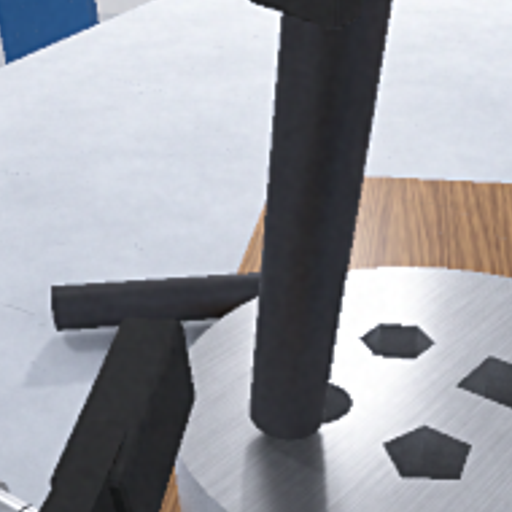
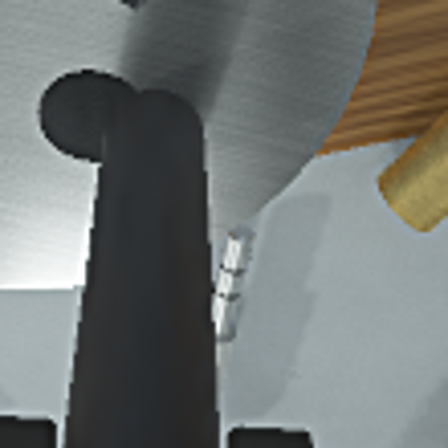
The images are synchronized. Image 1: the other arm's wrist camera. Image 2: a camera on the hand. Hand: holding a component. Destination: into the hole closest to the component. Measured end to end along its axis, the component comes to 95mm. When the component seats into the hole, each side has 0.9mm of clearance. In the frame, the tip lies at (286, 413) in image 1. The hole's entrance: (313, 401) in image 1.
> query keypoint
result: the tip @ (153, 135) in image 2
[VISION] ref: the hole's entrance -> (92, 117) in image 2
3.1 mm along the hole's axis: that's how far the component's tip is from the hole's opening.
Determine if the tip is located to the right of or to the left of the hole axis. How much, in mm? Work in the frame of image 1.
Left, 5.7 mm

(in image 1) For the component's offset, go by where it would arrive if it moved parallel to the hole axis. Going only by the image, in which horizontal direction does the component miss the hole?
Leftward

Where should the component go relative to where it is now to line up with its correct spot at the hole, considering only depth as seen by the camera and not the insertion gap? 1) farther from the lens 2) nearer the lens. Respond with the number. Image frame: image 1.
1

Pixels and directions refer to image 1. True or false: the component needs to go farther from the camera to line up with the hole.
True

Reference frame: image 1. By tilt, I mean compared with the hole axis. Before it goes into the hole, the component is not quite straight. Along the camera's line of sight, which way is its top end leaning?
Toward the camera

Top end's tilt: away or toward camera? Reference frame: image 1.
toward

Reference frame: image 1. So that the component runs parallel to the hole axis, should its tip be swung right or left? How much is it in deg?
Right, 6.4 degrees

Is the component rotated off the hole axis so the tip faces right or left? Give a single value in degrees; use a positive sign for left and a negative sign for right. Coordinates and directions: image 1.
6.4
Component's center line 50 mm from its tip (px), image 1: (312, 205)
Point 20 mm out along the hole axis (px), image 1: (312, 324)
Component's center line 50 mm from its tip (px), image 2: (147, 295)
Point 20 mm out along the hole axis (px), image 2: (76, 186)
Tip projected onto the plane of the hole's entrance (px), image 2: (155, 125)
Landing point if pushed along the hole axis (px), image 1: (287, 425)

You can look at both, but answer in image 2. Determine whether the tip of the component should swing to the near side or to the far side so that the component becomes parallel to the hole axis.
Near side

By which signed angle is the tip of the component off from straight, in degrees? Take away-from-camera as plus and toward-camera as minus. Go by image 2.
+9.6°
